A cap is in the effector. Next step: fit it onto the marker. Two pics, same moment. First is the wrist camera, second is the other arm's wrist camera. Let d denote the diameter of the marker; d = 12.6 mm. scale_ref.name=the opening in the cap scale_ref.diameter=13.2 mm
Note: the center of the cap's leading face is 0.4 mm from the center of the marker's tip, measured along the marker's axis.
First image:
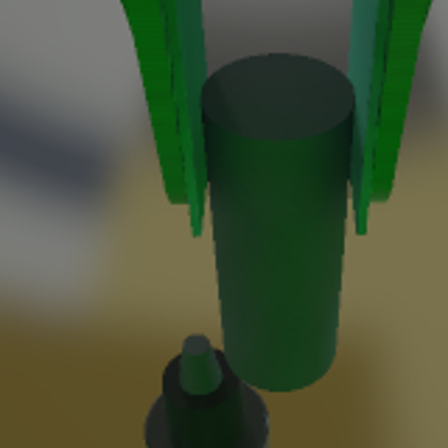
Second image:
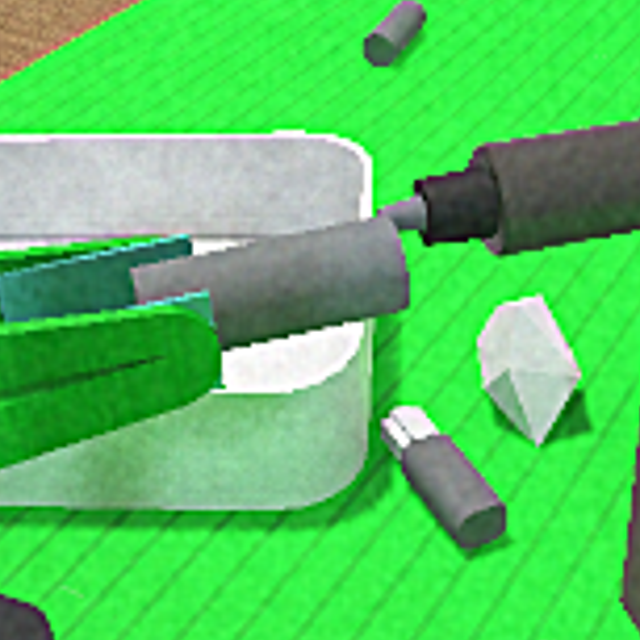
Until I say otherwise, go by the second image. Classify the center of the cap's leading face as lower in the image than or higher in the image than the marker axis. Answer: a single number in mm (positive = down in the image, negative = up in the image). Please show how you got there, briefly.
Leading end at [396, 262], marker at [378, 220]
Gap along the axis ≈ 0.4 mm
Pushed straight on, it lands at [398, 261]
Its miss has a component of 44.3 px down in the image
Scale that way ≈ 6.19 px/mm
Offset = 44.3 / 6.19 = 7.2 mm
Final answer: 7.2

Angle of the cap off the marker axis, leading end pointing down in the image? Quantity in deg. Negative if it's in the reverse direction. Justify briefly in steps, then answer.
Leading end at [396, 262]
20 mm back along its center line: [273, 289]
If it were straight, that would be at [273, 285]
The difference has a component of 4.3 px down in the image
At about 6.46 px/mm, that's 4.3 / 6.46 = 0.7 mm
Its back end leans asin(0.7 / 20) = 2° that way, so its leading end points up in the image
Final answer: -2

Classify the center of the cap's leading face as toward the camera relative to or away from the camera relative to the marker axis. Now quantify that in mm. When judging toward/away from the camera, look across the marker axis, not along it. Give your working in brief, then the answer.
The second image: leading end at [396, 262], marker at [378, 220]
The first image: leading end at [280, 345], marker at [196, 344]
Let g be the gap along the axis, d the offset away from the second image's camera, and s the offset downward in the second image
s ≈ 7.2 mm
In the second image it looks -1.7 mm out along the axis: 0.98 g + 0.22 d = -1.7
In the first image it looks 11.4 mm across the axis (right is positive): -0.92 d + 0.4 s = 11.4
Solving: g = 0.3 mm, d = -9.3 mm
Final answer: 9.3 mm toward
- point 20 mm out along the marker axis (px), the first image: [182, 239]
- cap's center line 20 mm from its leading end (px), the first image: [279, 243]
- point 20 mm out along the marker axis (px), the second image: [260, 241]
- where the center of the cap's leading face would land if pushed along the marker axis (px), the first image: [280, 347]
